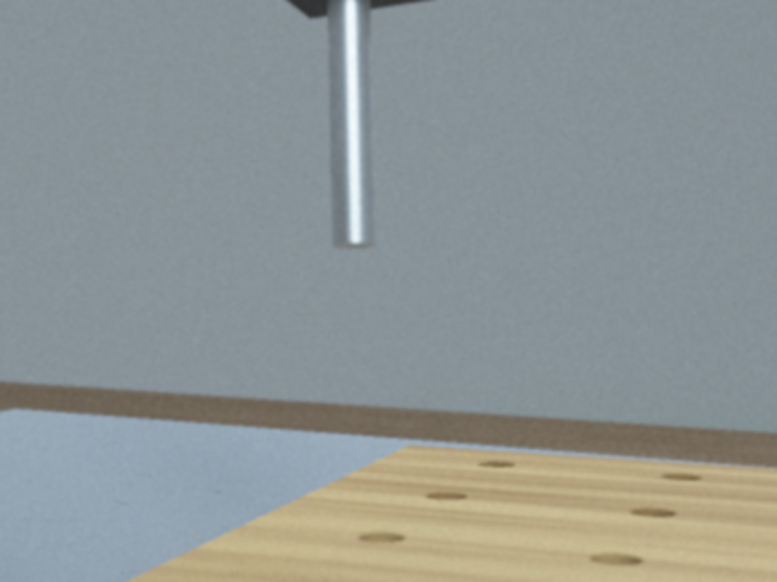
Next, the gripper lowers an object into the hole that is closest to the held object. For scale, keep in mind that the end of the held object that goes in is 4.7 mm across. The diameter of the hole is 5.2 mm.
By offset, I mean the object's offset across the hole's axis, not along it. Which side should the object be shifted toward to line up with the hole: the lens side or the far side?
the far side
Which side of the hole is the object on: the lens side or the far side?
the lens side
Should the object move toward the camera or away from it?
away
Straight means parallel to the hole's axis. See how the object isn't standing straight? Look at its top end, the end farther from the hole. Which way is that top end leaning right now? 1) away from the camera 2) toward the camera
1
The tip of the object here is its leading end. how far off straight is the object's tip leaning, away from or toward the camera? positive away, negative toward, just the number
-10°
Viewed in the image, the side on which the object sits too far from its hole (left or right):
Left
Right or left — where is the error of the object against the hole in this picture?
Left
